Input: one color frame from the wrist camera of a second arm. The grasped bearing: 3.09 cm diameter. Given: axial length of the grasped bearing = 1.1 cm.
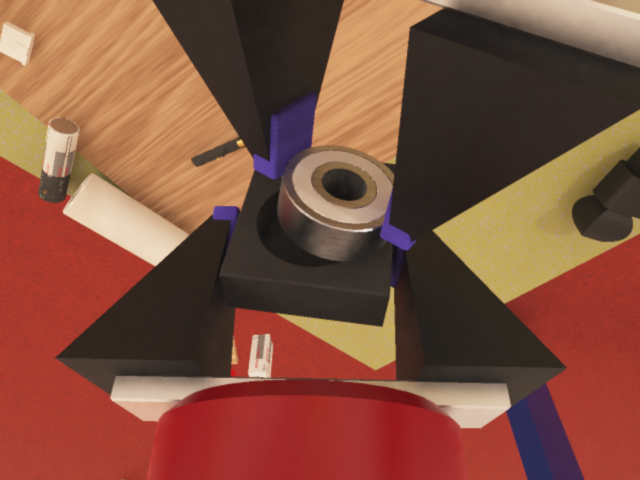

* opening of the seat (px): (312, 221)
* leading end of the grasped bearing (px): (334, 215)
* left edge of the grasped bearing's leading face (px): (277, 206)
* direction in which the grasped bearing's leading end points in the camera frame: [-0.19, 0.64, 0.74]
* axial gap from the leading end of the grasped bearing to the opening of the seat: 4.7 mm
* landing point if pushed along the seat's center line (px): (333, 226)
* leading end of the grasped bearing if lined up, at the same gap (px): (312, 209)
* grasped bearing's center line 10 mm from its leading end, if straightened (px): (336, 188)
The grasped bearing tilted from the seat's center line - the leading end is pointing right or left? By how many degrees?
left, 10°
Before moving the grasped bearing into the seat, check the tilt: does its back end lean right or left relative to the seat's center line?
right
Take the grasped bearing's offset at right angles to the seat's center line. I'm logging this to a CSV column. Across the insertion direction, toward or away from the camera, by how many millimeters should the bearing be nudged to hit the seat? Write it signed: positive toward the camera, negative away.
-1.8
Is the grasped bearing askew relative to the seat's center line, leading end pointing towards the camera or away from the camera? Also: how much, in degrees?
towards, 2°
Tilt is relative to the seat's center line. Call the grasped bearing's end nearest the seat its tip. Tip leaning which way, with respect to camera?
Toward the camera.
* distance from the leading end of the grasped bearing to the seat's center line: 6.2 mm
